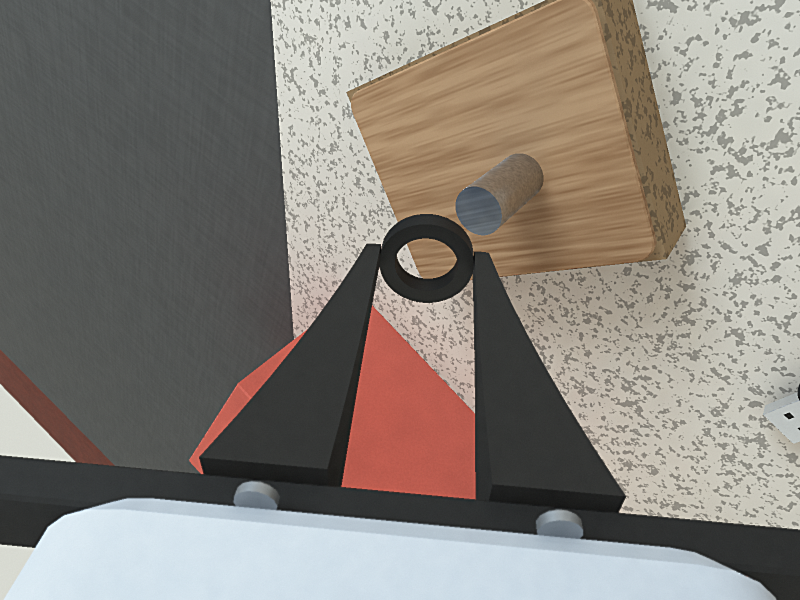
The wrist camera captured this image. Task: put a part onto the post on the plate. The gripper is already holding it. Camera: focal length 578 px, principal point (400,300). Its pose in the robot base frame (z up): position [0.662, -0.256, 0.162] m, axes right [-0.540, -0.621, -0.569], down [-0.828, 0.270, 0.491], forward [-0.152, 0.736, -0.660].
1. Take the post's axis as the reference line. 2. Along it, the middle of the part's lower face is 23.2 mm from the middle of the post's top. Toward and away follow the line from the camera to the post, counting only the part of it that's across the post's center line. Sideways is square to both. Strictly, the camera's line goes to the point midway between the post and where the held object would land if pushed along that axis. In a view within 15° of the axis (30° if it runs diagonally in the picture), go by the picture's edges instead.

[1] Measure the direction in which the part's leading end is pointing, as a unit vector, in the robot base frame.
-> [0.34, 0.37, -0.87]
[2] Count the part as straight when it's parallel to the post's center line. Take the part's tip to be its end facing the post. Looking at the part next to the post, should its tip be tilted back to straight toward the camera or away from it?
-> Its tip should be tilted back toward the camera.
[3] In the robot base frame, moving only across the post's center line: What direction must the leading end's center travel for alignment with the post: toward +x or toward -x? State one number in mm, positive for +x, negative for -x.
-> 0.1
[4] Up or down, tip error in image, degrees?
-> Up 23°
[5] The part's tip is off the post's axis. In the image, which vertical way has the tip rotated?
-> Up
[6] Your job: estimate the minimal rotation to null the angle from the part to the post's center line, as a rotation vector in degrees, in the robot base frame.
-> [-22, 20, 0]
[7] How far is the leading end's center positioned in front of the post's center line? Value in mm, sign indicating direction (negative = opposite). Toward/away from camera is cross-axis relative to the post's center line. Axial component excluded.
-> -0.1
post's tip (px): (478,211)
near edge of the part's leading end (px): (456,222)
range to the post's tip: 14.4 cm
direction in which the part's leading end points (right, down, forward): [0.08, -0.61, 0.79]
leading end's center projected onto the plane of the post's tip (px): (478,212)
